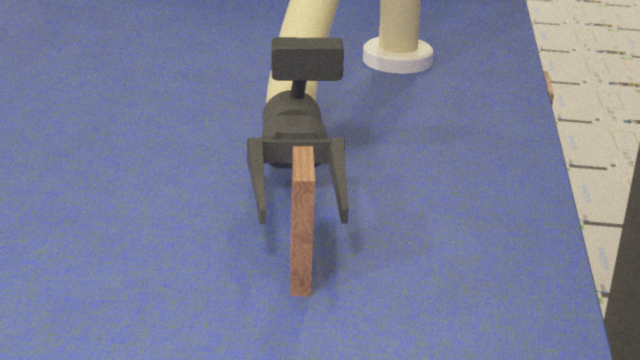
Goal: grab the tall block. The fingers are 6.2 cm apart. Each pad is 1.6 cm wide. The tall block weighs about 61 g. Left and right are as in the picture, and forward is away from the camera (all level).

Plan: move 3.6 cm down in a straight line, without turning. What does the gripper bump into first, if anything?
The table
